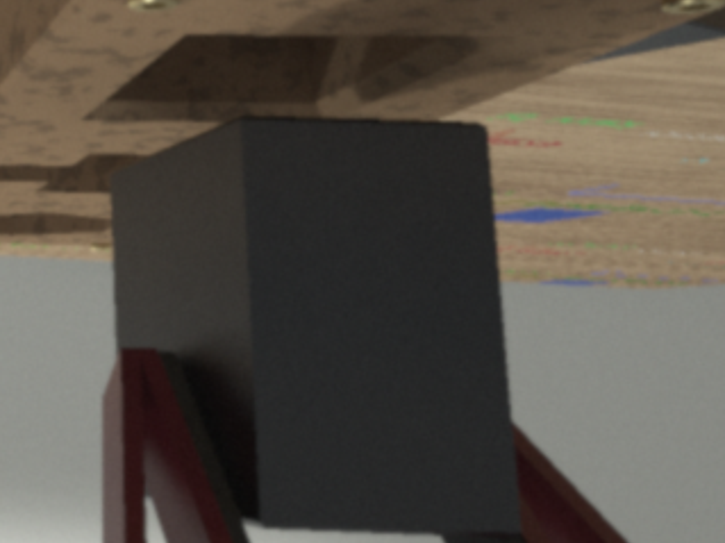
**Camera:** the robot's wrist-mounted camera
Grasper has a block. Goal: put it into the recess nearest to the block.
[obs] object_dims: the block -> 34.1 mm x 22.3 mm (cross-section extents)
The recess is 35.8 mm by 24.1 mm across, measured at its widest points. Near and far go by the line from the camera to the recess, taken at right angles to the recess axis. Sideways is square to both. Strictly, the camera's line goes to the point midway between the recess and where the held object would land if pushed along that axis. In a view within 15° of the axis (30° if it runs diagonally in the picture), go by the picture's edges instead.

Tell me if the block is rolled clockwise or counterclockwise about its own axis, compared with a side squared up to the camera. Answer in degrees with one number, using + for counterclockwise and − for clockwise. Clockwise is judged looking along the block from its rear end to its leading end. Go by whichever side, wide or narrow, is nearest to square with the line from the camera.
-25.5

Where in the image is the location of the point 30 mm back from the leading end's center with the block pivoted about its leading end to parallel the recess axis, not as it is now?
(292, 442)

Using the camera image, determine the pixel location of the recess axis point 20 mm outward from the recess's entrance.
(275, 275)

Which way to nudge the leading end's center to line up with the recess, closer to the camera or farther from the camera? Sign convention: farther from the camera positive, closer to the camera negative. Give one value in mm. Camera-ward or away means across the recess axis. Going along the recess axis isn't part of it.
-1.1

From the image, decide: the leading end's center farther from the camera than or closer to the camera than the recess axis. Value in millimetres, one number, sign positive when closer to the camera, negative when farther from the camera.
-1.1

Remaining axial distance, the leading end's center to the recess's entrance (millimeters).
6.6 mm

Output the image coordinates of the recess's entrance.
(264, 84)

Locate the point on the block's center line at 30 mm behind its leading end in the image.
(291, 441)

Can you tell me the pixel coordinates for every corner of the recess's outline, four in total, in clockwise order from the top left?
(101, 117), (200, 40), (478, 41), (315, 120)

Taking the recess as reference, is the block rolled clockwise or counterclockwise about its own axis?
clockwise

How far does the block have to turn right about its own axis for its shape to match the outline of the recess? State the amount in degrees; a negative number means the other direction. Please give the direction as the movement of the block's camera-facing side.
-4.9

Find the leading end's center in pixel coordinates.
(275, 147)

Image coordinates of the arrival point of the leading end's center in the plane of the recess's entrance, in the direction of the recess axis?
(271, 86)

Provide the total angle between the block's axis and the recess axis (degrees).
0.6°
